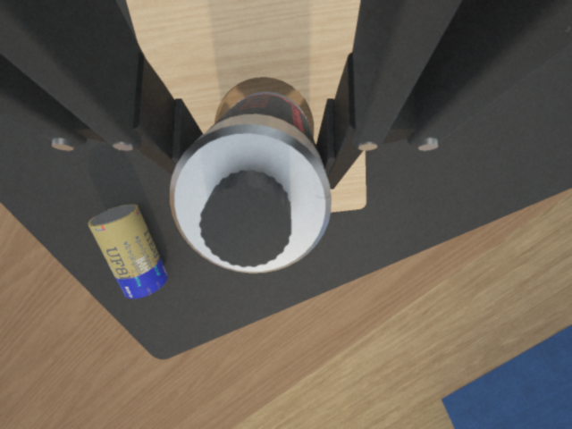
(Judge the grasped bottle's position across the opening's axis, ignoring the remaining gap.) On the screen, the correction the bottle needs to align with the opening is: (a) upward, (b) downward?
(a) upward
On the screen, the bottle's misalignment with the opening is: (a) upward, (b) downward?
(b) downward
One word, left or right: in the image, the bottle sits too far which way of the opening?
right
